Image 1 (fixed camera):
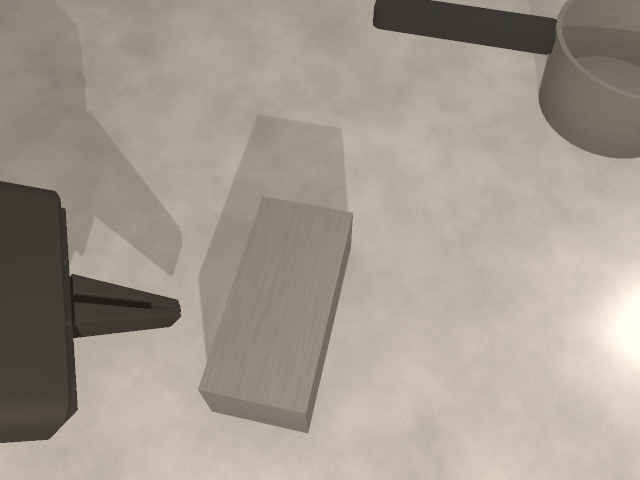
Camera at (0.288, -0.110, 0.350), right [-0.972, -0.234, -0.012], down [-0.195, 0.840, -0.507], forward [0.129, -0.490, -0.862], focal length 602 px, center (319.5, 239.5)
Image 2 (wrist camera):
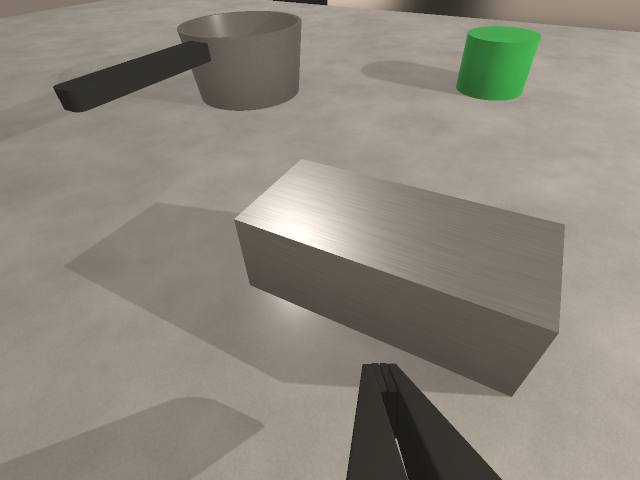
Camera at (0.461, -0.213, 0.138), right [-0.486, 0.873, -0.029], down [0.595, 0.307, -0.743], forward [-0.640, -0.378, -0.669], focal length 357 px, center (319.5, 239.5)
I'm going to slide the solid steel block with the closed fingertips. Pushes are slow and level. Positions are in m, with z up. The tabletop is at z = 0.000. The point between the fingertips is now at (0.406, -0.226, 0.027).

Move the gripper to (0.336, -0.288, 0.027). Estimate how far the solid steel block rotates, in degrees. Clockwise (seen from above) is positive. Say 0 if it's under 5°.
31
